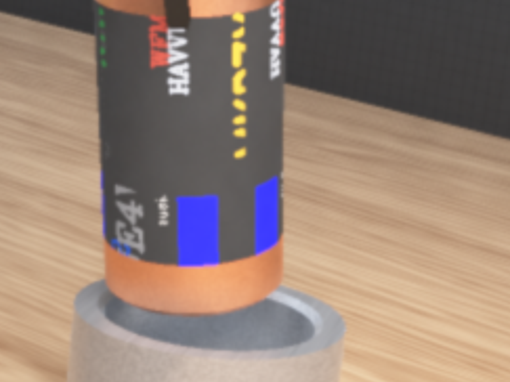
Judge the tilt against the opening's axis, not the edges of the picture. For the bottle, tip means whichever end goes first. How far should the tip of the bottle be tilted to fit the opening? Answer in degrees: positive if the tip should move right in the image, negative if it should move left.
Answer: -6°

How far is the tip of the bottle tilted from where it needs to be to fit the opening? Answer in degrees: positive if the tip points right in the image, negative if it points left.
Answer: +6°

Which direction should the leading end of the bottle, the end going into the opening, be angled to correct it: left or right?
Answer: left

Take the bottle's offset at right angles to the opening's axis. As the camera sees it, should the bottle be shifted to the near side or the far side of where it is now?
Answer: the near side

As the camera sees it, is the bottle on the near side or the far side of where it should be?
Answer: the far side

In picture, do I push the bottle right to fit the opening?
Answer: Yes

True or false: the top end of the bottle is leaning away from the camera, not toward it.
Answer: False
